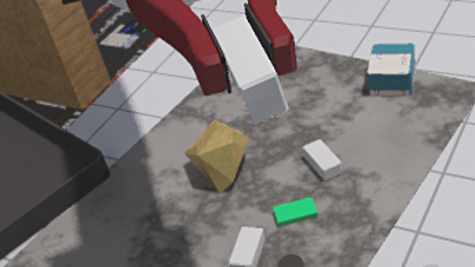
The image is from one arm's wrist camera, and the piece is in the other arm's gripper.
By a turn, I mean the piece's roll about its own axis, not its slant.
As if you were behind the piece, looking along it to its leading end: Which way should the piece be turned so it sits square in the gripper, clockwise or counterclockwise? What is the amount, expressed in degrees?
Counterclockwise, 10°
